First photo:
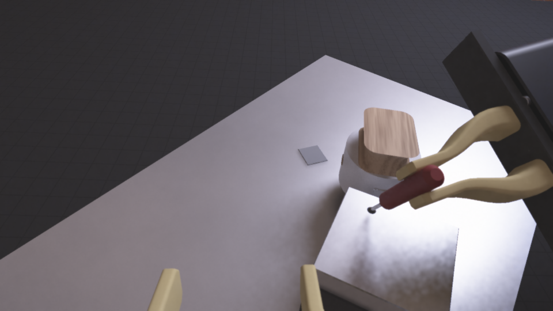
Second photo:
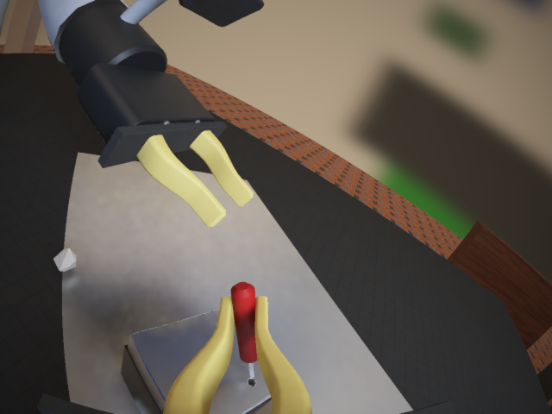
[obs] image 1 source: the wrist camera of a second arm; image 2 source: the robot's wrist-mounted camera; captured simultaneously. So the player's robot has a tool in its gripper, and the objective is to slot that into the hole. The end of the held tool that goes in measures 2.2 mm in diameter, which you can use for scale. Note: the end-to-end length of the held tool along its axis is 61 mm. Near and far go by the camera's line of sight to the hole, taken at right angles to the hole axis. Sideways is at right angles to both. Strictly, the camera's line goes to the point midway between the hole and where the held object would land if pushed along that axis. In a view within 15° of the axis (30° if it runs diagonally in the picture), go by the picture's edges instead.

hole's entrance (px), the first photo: (371, 210)
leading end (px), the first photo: (371, 209)
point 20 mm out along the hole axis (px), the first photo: (381, 184)
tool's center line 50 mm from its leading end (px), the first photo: (420, 183)
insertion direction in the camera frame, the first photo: [-0.05, 0.73, 0.68]
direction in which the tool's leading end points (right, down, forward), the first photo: [-0.15, 0.35, 0.92]
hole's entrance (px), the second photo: (252, 381)
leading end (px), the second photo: (252, 378)
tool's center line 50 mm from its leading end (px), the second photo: (244, 308)
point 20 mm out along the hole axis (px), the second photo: (269, 364)
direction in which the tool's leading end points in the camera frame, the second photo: [0.01, 0.91, 0.40]
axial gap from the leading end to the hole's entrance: 1.4 mm
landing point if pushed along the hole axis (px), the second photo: (251, 379)
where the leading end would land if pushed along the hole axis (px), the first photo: (370, 211)

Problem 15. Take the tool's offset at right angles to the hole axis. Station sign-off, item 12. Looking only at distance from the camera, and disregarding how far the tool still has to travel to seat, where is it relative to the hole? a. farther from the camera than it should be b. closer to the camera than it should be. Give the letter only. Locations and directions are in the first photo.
b

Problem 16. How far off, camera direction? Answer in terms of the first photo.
1.0 mm too close to the camera.

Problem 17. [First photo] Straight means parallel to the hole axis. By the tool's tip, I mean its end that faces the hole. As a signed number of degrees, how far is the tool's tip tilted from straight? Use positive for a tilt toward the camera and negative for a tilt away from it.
-21°

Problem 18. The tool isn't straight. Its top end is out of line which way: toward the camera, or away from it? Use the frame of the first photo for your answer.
toward

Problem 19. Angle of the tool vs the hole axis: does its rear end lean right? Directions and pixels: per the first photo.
yes

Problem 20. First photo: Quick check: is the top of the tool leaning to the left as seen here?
No.
